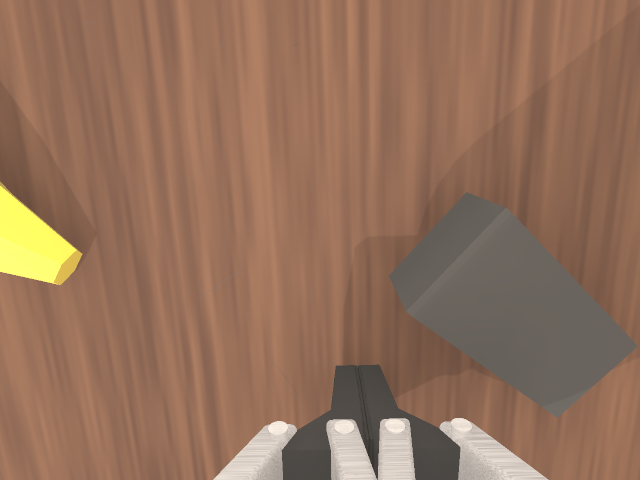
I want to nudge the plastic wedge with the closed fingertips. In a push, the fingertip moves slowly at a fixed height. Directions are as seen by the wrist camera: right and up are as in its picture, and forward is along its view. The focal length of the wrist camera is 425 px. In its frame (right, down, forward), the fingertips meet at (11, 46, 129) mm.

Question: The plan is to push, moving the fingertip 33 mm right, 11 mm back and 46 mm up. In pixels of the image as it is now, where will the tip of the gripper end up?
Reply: (478, 239)

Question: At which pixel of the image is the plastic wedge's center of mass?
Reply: (502, 301)

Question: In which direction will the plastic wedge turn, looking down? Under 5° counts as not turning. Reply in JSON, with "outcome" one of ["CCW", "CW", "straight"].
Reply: {"outcome": "CW"}
